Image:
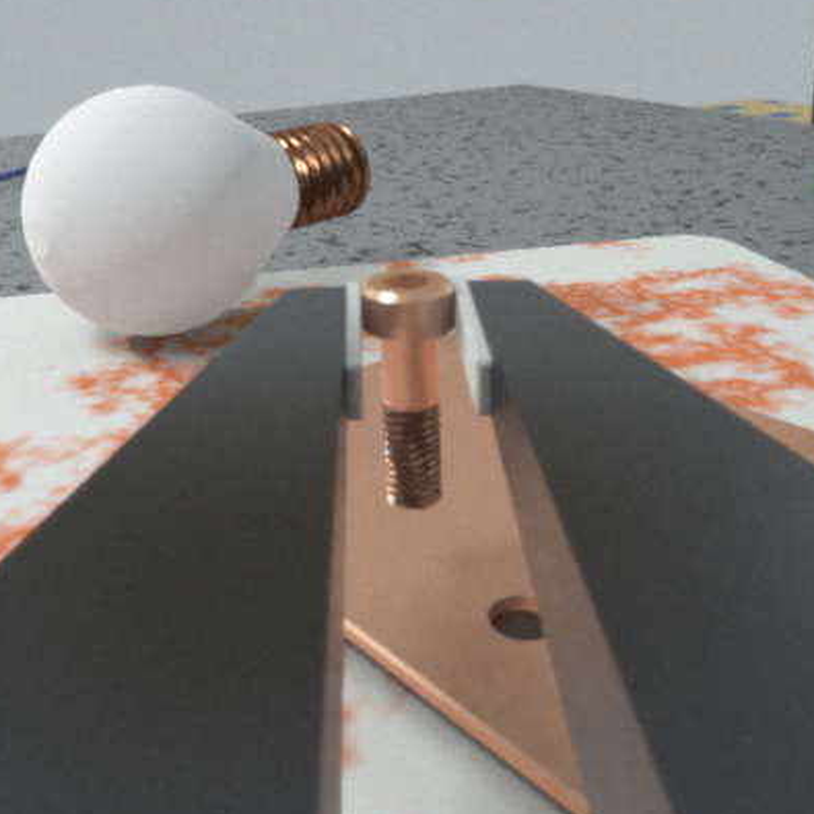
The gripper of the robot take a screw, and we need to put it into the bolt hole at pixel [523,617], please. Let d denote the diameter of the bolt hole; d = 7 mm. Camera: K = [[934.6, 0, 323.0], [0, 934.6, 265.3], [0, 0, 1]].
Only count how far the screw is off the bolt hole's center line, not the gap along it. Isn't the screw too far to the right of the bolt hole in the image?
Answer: No
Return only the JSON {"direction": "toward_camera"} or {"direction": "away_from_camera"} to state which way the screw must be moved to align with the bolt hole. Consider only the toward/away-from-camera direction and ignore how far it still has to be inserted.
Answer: {"direction": "toward_camera"}
